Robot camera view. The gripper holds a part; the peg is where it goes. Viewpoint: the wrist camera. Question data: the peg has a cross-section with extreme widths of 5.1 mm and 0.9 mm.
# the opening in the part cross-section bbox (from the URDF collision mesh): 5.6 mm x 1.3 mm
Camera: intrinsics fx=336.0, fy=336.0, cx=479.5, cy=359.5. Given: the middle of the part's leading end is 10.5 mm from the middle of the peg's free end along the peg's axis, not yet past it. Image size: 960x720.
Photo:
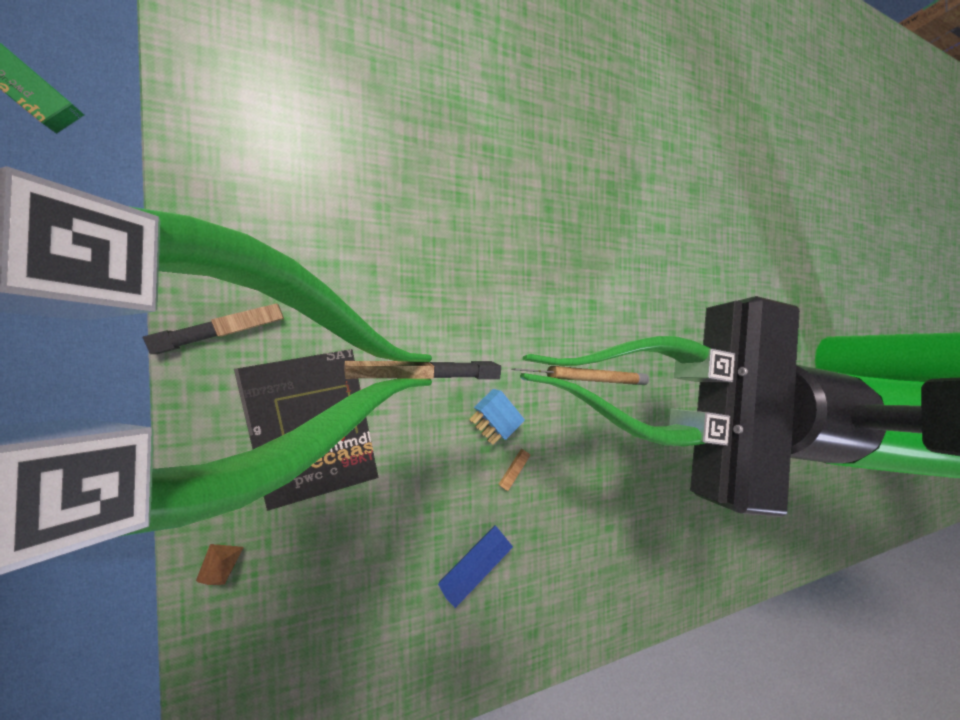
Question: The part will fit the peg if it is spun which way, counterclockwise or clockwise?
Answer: counterclockwise
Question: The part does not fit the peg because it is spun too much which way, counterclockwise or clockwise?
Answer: clockwise
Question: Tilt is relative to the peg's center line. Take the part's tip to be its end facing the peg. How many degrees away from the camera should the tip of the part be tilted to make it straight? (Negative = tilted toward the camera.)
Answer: -3.9°
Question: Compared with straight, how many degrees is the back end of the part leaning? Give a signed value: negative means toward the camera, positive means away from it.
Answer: -3.9°
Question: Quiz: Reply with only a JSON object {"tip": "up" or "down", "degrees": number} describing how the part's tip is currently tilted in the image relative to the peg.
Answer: {"tip": "up", "degrees": 3.7}
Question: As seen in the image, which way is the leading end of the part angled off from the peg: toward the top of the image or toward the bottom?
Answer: top
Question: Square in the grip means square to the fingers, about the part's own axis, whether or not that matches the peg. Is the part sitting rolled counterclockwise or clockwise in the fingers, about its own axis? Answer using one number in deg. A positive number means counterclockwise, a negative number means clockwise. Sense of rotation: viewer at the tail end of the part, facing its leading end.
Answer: -13.2
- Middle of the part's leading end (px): [496, 370]
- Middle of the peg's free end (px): [513, 369]
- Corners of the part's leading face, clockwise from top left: [492, 360], [502, 365], [500, 379], [490, 374]
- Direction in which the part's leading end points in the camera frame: [0.91, 0.02, 0.42]
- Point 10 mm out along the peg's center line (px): [496, 367]
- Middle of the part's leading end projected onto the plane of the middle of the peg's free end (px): [513, 371]
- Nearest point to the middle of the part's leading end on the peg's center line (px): [495, 367]
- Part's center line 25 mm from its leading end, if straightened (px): [450, 366]
